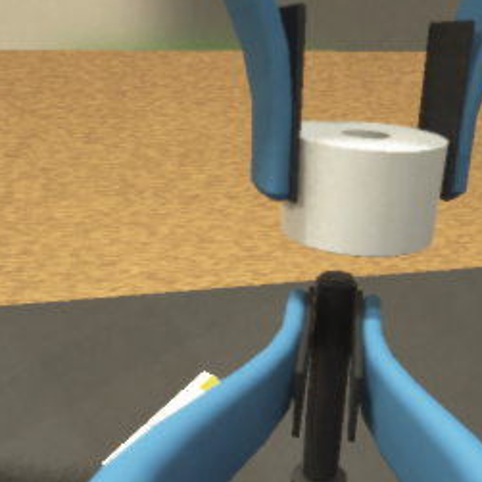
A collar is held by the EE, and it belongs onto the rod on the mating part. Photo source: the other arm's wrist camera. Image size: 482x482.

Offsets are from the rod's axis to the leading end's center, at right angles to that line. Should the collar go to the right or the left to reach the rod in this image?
The left
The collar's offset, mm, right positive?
4 mm
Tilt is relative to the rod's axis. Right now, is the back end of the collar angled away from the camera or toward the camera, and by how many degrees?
Toward the camera, 2 degrees
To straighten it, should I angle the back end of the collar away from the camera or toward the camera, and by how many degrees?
Away from the camera, 2 degrees
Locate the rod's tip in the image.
[337, 275]
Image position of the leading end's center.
[356, 232]
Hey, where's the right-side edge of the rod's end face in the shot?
[353, 277]
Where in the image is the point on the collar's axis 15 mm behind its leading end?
[363, 165]
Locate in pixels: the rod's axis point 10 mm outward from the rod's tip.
[341, 234]
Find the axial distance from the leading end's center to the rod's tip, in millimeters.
11
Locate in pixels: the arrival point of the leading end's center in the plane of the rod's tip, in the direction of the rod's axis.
[352, 277]
